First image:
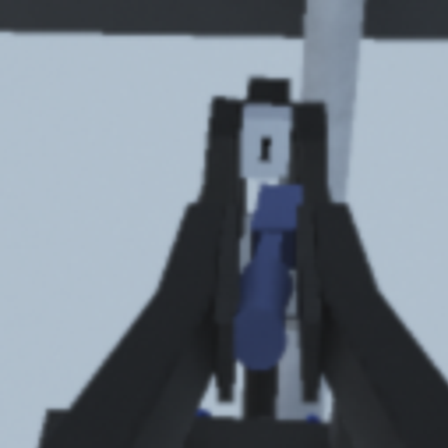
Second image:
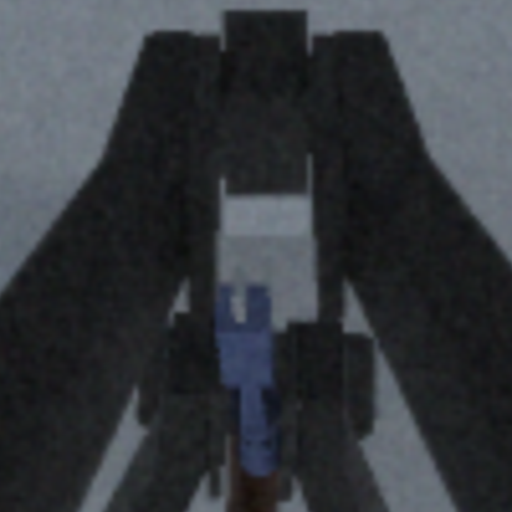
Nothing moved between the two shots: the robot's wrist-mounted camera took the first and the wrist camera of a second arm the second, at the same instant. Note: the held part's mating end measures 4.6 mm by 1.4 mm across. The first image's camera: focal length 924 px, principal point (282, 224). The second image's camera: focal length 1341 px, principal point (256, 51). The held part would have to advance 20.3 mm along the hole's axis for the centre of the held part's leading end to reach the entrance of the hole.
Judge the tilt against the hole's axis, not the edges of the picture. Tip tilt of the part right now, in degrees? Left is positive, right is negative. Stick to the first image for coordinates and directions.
-4°
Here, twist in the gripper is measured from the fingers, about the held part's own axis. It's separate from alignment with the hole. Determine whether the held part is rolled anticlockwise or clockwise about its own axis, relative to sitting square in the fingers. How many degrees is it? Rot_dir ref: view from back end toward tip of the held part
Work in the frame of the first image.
Can't tell exactly from this view: somewhere between 5° clockwise and 30° anticlockwise. I'd look again from closer, or from another side.
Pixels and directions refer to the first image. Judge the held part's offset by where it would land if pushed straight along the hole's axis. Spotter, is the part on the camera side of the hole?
Yes
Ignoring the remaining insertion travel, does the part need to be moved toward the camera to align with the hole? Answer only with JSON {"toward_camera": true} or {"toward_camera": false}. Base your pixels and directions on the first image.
{"toward_camera": false}
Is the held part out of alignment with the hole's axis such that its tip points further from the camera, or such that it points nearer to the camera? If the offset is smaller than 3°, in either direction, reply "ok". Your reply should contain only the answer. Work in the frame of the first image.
ok
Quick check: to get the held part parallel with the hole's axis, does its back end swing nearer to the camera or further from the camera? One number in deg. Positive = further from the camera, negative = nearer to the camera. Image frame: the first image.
0
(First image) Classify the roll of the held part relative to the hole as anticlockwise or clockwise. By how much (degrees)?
Hard to tell from this view: somewhere between 27° clockwise and 8° anticlockwise. A closer look or another angle would help.
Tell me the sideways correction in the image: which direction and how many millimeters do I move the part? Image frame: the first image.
Left, 3 mm
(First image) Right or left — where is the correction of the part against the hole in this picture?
Left
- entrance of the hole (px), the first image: (265, 149)
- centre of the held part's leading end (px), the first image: (283, 188)
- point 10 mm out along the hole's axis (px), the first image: (263, 172)
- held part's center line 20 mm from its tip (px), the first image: (272, 250)
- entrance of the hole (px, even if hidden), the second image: (265, 192)
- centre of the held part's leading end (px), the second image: (238, 281)
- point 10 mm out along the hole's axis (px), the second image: (266, 246)
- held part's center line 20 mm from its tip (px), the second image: (250, 367)
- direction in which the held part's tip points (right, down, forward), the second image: [-0.07, -0.70, -0.71]
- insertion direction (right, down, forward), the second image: [-0.01, -0.69, -0.72]
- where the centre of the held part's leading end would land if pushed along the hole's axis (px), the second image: (234, 177)
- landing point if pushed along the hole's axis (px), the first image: (285, 139)
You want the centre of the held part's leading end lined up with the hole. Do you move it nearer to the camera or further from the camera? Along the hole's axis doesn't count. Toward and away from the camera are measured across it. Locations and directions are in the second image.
nearer
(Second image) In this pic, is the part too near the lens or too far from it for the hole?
Too far
